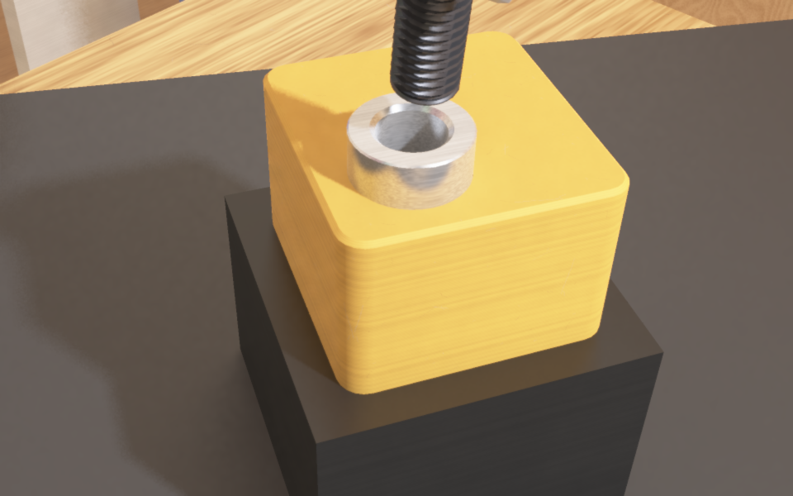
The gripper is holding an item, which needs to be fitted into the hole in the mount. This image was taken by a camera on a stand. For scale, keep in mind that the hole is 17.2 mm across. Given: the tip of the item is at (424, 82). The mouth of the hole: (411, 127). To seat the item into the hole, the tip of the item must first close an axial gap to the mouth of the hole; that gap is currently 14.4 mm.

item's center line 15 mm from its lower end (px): (430, 29)
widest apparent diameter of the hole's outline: 75 px
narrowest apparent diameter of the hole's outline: 43 px
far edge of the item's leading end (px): (425, 59)
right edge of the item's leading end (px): (457, 84)
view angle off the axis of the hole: 55°
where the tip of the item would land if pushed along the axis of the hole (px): (421, 135)

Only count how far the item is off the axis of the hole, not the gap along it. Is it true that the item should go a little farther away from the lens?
Yes

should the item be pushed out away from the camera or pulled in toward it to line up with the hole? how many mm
pushed out away from the camera, 3.2 mm

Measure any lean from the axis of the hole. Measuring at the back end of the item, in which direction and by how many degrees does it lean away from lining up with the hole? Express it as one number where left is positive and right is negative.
-3°

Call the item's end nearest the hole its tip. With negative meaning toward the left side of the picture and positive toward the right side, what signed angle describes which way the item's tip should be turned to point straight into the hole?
+3°

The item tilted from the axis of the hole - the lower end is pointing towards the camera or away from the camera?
away
